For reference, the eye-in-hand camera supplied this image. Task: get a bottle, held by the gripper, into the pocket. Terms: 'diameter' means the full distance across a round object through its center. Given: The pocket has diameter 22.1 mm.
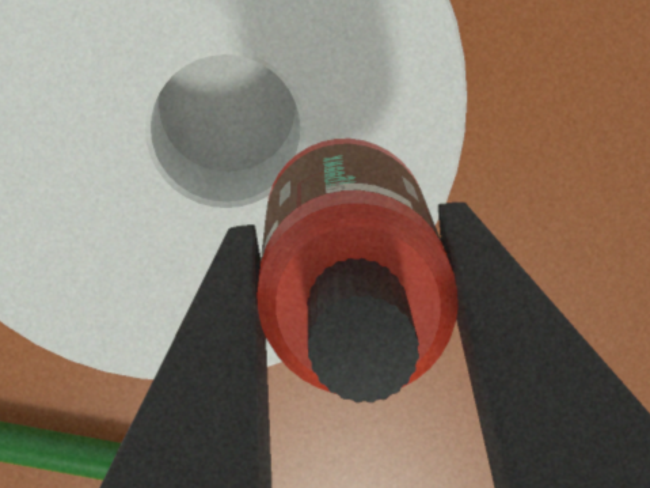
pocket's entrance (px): (225, 129)
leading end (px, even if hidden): (345, 212)
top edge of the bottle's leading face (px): (346, 150)
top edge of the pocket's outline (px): (225, 55)
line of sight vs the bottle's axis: 15°
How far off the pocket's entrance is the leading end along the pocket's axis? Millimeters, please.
Unclear when looking along the axis: roughly 7 to 26 mm. A look from the side would help.
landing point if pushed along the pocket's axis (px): (336, 181)
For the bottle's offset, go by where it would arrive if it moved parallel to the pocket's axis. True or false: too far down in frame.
True
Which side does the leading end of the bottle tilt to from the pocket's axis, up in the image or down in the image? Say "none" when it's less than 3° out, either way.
none
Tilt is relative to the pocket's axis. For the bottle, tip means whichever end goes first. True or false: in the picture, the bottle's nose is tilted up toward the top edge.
False
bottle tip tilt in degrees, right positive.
2
